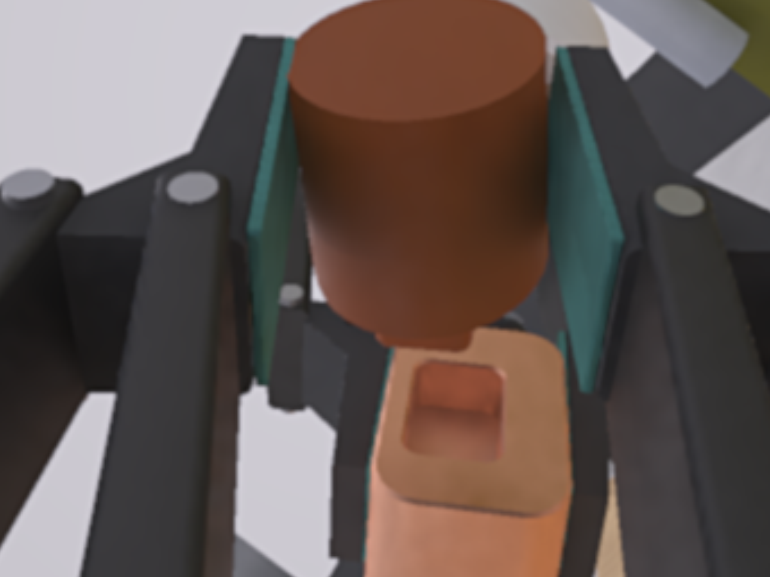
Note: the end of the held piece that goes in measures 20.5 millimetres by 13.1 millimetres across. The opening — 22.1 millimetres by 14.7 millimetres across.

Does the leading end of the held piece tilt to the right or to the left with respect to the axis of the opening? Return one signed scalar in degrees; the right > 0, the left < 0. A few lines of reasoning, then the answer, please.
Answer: Leading end at (435, 301)
30 mm back along its center line: (421, 118)
If it were straight, that would be at (451, 106)
The difference has a component of 27.7 px to the left
At about 7.78 px/mm, that's 27.7 / 7.78 = 3.6 mm
Its tail end leans asin(3.6 / 30) = 7° that way, so its leading end points to the right
Final answer: 7

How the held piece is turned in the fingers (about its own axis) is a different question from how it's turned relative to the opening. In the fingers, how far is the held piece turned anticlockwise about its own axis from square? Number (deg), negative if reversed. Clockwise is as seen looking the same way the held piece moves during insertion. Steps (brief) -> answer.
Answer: Across its leading end, its midline runs from (392, 298) to (478, 304)
Square in the fingers, that would run from (391, 304) to (479, 298)
So it's rolled about 12° clockwise
Final answer: -12

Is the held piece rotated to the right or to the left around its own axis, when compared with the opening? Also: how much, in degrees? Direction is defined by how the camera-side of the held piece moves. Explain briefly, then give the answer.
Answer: Across its leading end, its midline runs from (392, 298) to (478, 304)
Matched to the opening, that would run from (391, 300) to (479, 302)
So it's rolled about 5° to the left
Final answer: 5 degrees left

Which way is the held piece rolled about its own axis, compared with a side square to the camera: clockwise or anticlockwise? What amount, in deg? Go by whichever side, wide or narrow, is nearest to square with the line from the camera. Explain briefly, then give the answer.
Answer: Across its leading end, its midline runs from (392, 298) to (478, 304)
Square to the camera, that would run from (391, 304) to (479, 298)
So it's rolled about 13° clockwise
Final answer: 13 degrees clockwise

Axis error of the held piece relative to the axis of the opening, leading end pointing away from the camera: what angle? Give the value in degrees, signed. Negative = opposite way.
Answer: 7

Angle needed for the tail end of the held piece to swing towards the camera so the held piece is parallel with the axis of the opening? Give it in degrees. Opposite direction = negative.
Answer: -7

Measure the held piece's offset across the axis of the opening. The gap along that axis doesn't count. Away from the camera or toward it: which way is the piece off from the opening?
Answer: toward

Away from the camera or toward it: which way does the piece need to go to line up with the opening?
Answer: away

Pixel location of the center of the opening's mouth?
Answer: (456, 406)

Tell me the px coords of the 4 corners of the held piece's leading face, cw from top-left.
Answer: (405, 255), (487, 261), (468, 353), (376, 346)

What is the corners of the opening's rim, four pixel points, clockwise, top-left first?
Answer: (417, 358), (504, 368), (501, 462), (402, 450)

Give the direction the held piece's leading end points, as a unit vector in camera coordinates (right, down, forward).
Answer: [0.06, 0.87, 0.48]

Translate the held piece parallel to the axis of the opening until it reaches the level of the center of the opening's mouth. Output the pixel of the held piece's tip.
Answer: (423, 438)
